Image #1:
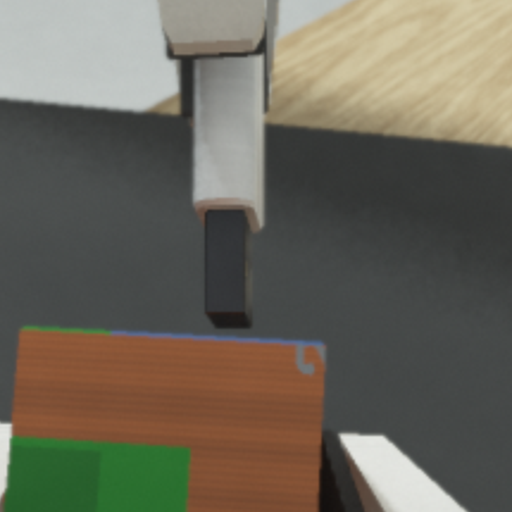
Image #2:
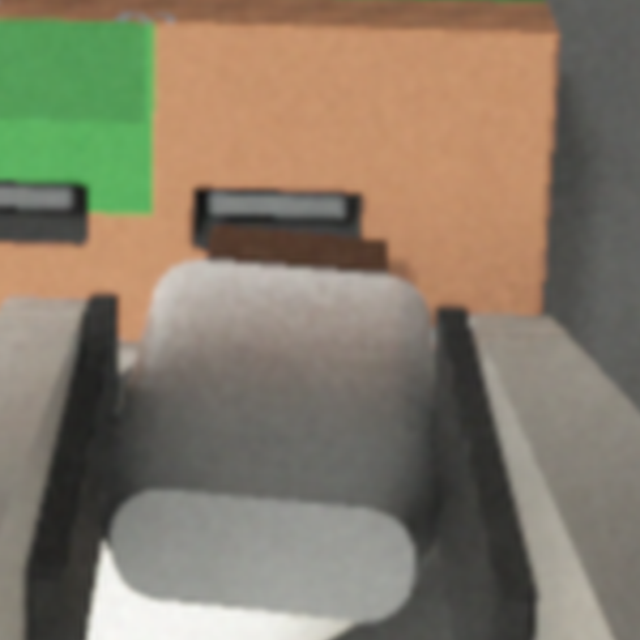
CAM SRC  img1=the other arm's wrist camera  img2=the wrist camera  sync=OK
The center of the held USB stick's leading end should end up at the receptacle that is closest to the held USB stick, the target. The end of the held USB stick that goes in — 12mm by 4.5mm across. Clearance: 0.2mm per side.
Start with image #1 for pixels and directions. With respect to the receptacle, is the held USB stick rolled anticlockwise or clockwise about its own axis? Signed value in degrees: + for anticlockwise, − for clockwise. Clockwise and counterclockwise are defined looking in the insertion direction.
-2
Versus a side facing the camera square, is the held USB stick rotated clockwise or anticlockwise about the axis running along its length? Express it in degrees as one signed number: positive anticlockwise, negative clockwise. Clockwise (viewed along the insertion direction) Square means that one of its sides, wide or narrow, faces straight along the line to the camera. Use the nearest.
-5
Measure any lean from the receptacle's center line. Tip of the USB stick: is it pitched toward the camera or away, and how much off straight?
Away, 2°
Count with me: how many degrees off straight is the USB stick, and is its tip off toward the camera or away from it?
2 degrees, away from the camera.
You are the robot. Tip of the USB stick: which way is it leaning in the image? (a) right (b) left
a
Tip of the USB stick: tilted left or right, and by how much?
Right by 3°
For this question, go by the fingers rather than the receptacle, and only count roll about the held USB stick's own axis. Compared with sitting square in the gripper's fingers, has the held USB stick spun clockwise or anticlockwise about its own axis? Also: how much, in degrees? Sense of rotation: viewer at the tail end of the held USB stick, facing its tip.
Clockwise, 2°
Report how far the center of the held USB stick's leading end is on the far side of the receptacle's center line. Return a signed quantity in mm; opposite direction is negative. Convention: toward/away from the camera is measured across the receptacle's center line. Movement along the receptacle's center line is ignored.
+1.5
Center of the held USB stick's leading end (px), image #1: (229, 321)
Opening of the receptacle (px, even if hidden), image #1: (230, 413)
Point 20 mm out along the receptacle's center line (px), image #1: (241, 241)
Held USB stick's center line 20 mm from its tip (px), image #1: (229, 153)
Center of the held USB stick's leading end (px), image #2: (298, 263)
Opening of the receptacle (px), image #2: (276, 221)
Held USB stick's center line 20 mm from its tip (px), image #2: (285, 360)
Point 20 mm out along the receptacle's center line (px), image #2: (276, 325)
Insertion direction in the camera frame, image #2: [0.08, -0.29, 0.95]
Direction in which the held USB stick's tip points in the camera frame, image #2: [0.12, -0.23, 0.96]
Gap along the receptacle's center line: 10.7 mm
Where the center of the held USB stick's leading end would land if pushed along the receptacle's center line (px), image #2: (297, 210)
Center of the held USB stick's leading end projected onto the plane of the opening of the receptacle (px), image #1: (223, 414)
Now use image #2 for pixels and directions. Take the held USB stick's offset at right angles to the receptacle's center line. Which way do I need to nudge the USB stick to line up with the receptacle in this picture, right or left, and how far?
Left, 1.5 mm
